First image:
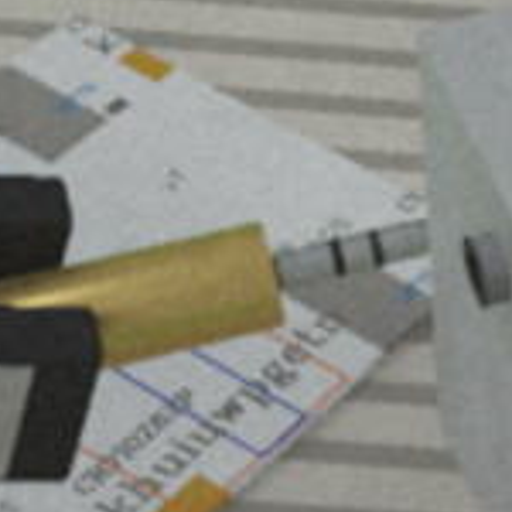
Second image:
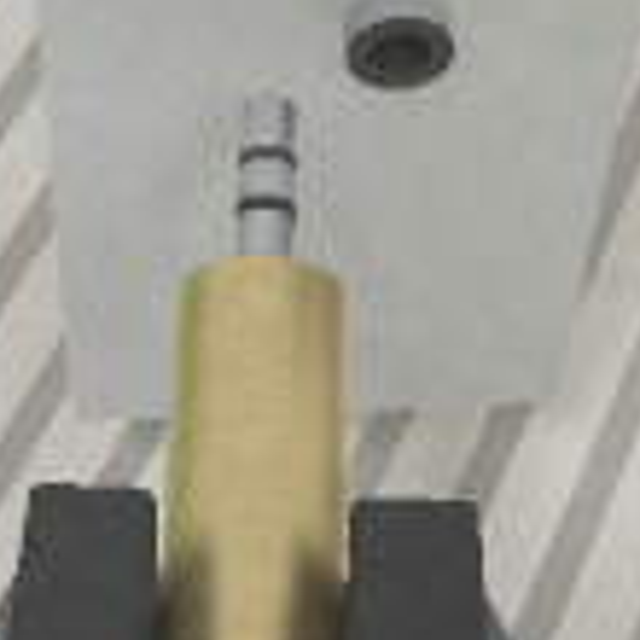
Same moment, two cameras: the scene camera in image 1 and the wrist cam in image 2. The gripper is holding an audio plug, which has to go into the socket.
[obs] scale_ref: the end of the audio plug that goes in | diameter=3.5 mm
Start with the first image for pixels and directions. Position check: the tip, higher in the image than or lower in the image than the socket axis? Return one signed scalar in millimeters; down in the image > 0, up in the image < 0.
-4
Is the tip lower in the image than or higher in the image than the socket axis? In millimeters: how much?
4 mm higher
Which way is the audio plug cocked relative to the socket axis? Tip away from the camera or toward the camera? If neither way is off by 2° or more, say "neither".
toward
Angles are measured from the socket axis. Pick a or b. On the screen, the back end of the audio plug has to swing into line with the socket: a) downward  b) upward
a
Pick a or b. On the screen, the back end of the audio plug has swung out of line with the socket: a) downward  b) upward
b
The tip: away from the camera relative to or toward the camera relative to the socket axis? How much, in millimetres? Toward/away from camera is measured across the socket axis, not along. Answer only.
7 mm away
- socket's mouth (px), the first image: (475, 272)
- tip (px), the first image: (426, 236)
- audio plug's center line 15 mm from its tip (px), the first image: (261, 275)
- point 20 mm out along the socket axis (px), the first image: (253, 334)
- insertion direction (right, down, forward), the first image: [0.89, -0.24, 0.38]
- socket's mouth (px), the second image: (400, 53)
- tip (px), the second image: (270, 105)
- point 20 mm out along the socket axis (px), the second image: (435, 327)
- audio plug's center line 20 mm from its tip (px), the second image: (258, 394)
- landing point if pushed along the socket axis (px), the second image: (268, 81)
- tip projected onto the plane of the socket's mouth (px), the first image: (446, 230)
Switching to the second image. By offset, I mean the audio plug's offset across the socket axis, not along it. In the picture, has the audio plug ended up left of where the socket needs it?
Yes
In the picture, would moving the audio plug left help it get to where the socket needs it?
No
